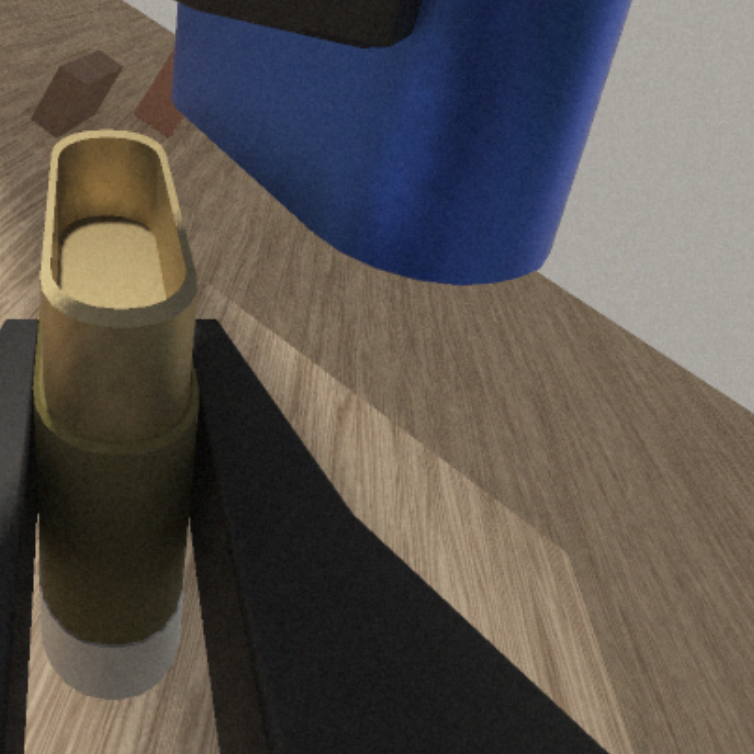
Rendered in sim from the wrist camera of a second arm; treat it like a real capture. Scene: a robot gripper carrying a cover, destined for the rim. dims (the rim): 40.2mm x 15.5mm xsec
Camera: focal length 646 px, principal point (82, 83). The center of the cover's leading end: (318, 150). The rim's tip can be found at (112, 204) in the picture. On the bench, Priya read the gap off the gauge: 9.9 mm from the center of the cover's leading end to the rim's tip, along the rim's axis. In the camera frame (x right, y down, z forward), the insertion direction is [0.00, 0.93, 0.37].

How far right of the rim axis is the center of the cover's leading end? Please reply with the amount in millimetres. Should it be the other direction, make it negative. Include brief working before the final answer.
Leading end at (318, 150), rim at (112, 204)
Gap along the axis ≈ 9.9 mm
Pushed straight on, it lands at (306, 231)
Its miss has a component of 195.0 px right
Scale that way ≈ 8.98 px/mm
Offset = 195.0 / 8.98 = 21.7 mm
Answer: 21.7
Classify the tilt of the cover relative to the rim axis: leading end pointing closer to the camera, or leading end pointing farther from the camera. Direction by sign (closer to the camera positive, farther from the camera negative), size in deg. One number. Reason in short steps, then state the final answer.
If it were straight, the cover would be seen about 64° from end-on
It's seen about 66° from end-on
Its rear end leans 66 - 64 = 2° farther from the camera, so its leading end points closer to the camera
Answer: 2
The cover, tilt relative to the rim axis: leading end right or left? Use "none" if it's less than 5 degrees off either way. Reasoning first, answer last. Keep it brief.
Leading end at (318, 150)
10 mm back along its center line: (333, 59)
If it were straight, that would be at (332, 60)
The difference has a component of 1.5 px right
At about 10.71 px/mm, that's 1.5 / 10.71 = 0.1 mm
Its rear end leans asin(0.1 / 10) = 1° that way, so its leading end points left
Answer: none
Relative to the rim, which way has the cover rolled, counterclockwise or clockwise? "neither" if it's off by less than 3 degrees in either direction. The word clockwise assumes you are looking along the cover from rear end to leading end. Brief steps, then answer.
Across its leading end, its midline runs from (231, 161) to (398, 140)
Matched to the rim, that would run from (221, 149) to (415, 152)
So it's rolled about 17° counterclockwise
Answer: counterclockwise
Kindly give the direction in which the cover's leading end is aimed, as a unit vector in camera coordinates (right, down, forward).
[-0.02, 0.94, 0.35]
